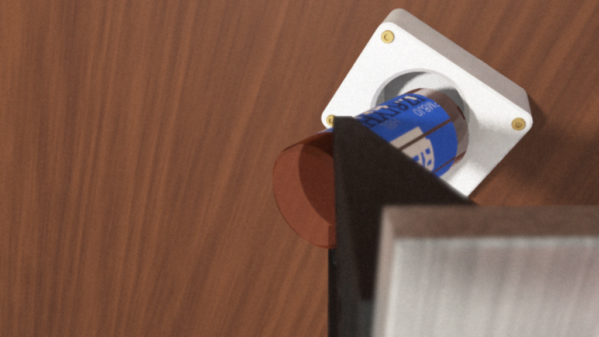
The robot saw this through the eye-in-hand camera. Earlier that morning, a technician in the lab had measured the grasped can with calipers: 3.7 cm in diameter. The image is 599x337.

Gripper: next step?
Tilt the grasped can's tail end 24° to the right and 4° nearer to the camera, pivoting on its leading end. Move the grasped can 6.3 mm to the left and 1.2 mm nearer to the camera. Then push it straight in.

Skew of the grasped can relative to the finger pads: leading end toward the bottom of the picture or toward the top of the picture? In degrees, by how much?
Up, 1°
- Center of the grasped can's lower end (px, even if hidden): (429, 129)
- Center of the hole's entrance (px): (418, 116)
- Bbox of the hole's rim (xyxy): [373, 72, 464, 157]
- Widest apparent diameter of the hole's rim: 91 px
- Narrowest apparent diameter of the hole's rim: 84 px
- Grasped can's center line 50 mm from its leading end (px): (360, 170)
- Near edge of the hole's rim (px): (429, 74)
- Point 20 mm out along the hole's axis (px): (412, 133)
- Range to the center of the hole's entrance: 24.2 cm
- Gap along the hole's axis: 8.6 mm
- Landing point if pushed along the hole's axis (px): (431, 122)
